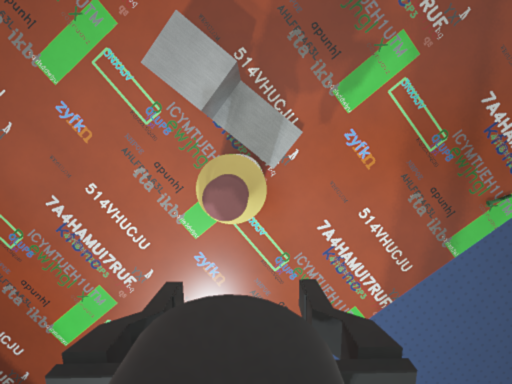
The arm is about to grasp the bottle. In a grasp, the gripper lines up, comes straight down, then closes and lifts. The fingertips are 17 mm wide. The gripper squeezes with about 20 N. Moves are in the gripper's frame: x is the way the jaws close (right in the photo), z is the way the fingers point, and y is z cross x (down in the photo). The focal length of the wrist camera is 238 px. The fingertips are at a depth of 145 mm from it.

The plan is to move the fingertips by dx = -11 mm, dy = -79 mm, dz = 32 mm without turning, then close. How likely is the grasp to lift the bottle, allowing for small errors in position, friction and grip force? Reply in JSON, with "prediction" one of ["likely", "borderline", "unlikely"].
{"prediction": "unlikely"}
